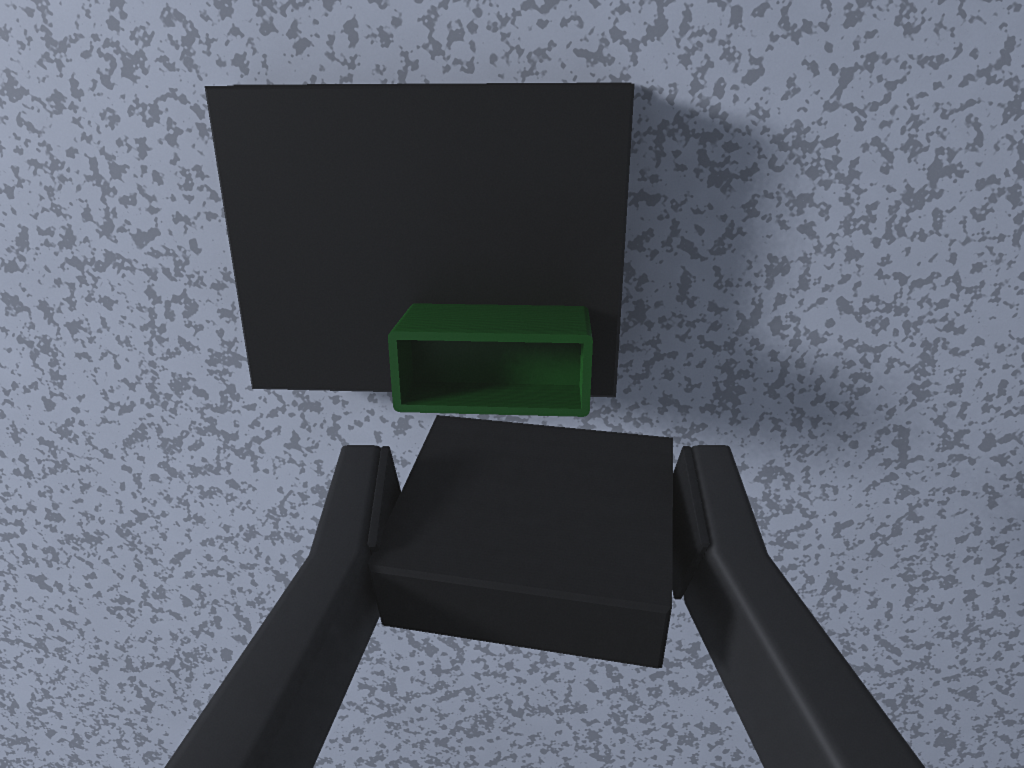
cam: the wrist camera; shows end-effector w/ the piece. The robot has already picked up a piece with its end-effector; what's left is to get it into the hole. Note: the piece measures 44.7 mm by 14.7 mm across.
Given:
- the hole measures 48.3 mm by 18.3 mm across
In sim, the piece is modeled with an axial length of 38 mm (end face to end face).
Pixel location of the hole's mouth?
[489, 374]

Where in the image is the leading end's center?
[551, 453]

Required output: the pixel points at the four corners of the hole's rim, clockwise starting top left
[396, 339], [583, 343], [581, 409], [401, 404]

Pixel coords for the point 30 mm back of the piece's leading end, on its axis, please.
[524, 576]

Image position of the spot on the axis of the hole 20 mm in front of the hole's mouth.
[481, 405]

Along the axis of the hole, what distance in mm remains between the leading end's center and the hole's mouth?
47.0 mm

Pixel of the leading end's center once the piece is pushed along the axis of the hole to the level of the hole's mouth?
[554, 368]

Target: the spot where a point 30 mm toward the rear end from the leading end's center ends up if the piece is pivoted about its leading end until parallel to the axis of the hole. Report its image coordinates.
[549, 544]

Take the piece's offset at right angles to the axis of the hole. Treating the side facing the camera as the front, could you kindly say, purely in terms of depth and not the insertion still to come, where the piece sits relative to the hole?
In front of it

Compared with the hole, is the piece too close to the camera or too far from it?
Too close

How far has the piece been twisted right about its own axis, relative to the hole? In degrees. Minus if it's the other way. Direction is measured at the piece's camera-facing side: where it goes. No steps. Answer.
0

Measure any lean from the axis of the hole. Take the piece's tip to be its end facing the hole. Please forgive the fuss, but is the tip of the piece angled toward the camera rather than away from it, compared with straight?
Yes

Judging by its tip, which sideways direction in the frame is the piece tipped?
Right

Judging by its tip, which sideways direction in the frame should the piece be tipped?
Left
